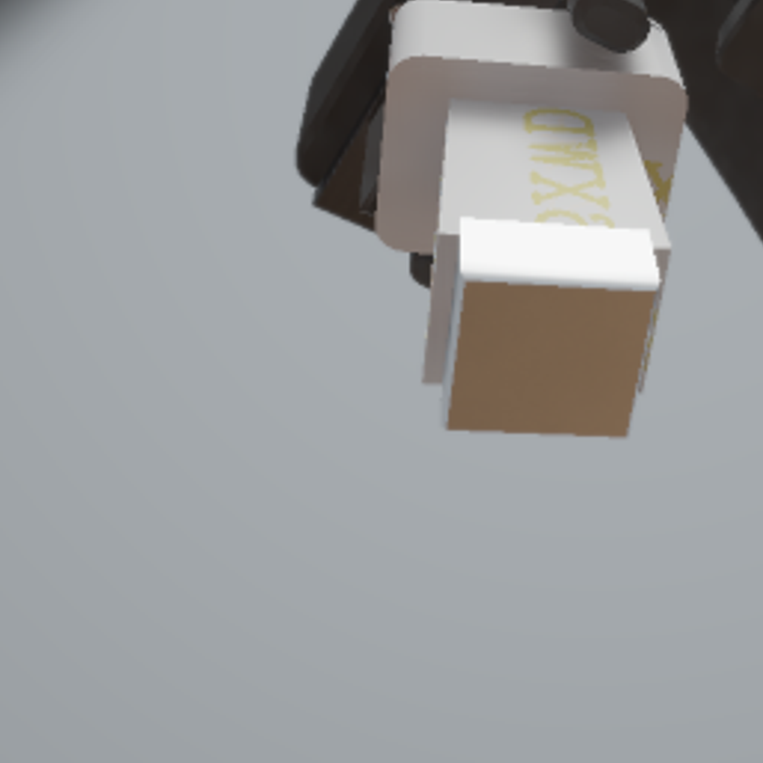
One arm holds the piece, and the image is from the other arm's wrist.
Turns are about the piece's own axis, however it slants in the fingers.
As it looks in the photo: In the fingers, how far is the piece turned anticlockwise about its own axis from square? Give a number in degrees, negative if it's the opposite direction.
+23
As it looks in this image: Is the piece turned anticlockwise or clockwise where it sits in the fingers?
Anticlockwise
